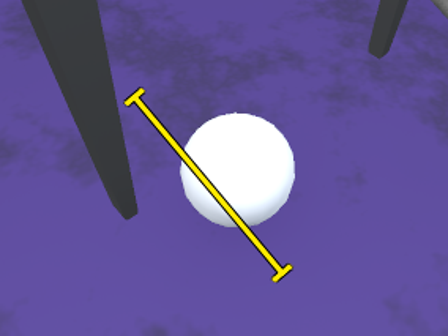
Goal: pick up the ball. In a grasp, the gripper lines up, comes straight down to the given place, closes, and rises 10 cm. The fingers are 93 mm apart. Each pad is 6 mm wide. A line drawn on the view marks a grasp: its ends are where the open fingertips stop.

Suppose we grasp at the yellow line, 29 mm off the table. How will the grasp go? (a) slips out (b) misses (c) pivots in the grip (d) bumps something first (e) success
a
